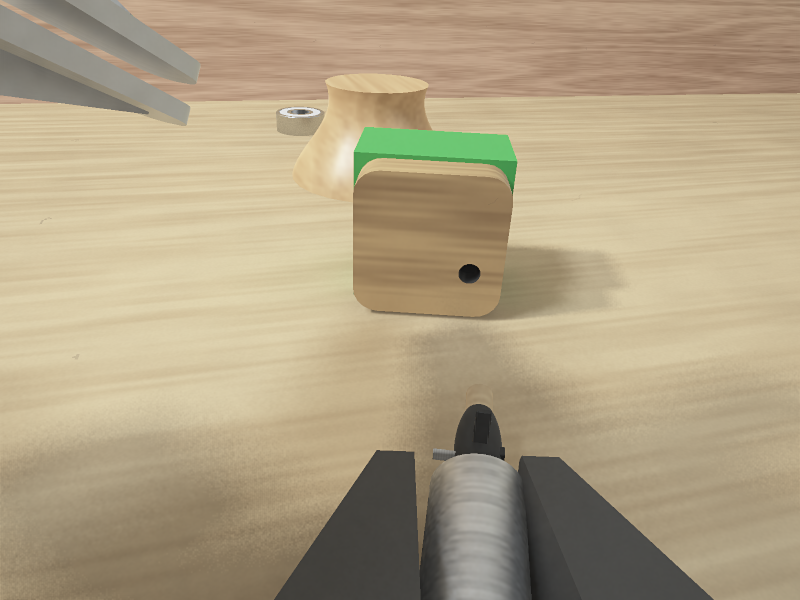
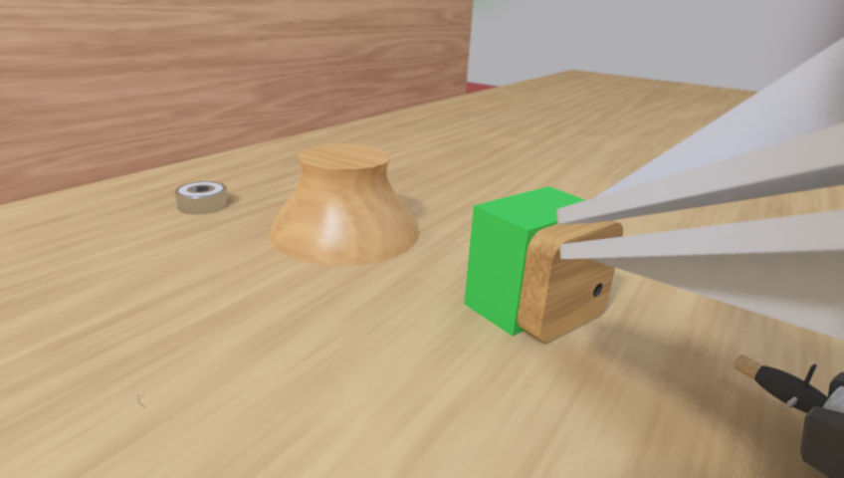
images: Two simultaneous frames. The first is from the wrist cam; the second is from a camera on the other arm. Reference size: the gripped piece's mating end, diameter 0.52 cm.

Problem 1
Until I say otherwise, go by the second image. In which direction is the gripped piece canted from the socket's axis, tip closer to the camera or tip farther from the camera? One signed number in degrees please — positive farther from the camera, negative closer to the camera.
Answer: 4
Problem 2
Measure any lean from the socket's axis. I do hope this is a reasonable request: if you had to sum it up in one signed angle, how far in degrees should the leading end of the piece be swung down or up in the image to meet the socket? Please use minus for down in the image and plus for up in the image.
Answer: -2°
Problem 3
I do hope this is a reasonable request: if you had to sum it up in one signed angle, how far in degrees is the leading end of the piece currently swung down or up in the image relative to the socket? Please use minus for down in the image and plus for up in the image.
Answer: +2°
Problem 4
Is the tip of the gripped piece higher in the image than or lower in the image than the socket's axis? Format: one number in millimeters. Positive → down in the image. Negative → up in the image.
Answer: 0.1
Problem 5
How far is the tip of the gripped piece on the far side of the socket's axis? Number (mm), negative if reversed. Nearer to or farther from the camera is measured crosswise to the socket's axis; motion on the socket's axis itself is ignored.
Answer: 0.1
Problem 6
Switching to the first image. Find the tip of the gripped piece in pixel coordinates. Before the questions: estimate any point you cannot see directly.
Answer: (479, 393)
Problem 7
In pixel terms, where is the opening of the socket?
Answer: (469, 273)
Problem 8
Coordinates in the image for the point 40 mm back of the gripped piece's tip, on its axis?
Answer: (474, 574)
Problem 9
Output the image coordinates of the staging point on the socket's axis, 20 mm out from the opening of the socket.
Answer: (472, 312)
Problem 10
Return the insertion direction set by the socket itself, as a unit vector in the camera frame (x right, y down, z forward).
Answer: [0.05, -0.51, 0.86]
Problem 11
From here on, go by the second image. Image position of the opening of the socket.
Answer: (597, 289)
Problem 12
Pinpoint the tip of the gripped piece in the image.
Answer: (738, 361)
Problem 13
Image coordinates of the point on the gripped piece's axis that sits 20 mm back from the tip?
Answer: (809, 400)
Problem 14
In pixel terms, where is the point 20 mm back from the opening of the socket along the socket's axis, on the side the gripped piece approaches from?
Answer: (646, 314)
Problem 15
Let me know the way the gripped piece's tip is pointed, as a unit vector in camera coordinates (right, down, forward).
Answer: [-0.56, -0.37, 0.74]
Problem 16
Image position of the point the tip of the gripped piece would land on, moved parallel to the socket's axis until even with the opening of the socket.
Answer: (597, 290)
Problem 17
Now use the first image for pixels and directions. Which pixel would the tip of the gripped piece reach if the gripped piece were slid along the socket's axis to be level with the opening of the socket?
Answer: (469, 274)
